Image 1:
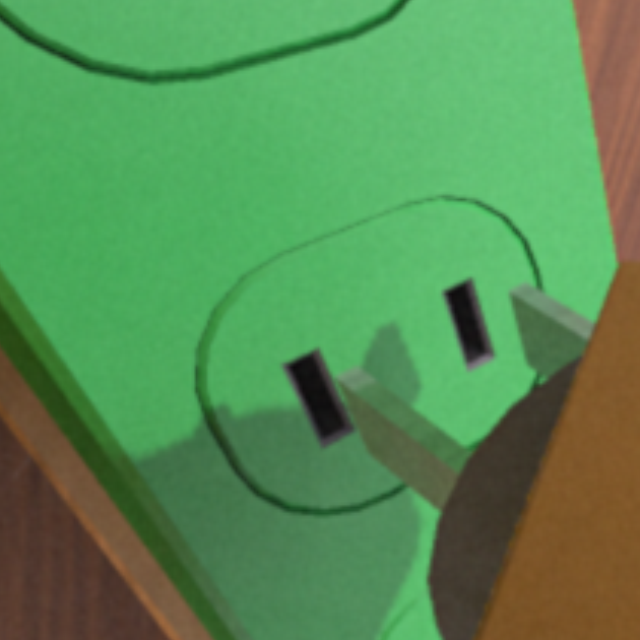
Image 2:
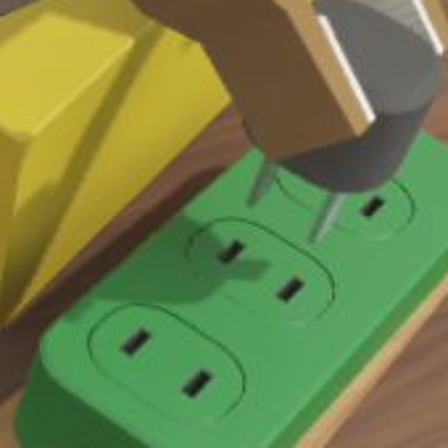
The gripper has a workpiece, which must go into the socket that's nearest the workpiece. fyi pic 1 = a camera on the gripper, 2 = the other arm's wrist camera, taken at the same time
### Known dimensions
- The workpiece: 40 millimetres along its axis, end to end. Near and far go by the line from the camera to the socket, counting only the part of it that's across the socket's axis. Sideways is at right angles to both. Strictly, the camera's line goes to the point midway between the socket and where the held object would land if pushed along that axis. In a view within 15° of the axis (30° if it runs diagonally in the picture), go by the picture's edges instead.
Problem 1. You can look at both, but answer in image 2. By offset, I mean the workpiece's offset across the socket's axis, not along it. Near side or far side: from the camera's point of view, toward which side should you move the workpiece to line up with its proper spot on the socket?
Near side
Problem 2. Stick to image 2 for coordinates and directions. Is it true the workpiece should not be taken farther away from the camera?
Yes
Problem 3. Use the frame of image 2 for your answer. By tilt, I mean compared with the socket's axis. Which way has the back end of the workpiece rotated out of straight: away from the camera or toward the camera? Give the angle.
Toward the camera, 2°
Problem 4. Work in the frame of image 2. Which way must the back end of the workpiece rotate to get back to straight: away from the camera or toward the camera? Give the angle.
Away from the camera, 2°
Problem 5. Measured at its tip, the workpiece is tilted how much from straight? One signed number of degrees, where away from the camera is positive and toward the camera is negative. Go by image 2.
+2°
